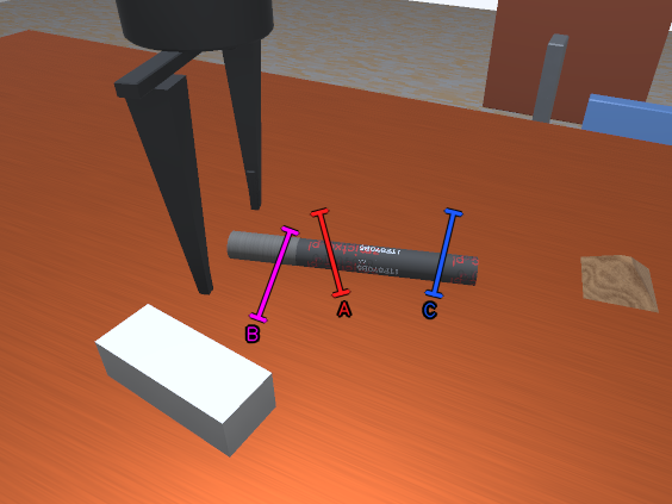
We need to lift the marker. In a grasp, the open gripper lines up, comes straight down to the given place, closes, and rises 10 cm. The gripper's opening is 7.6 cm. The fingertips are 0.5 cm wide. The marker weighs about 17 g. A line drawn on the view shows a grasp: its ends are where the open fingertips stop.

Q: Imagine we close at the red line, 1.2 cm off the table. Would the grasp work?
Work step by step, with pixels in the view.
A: Open fingertips: [319, 212] and [341, 293]
Way in: clear.
The fingers overlap it by 0.4 cm from their tips.
They meet a corner or a slope.
That's too steep for friction to hold.
Answer: No
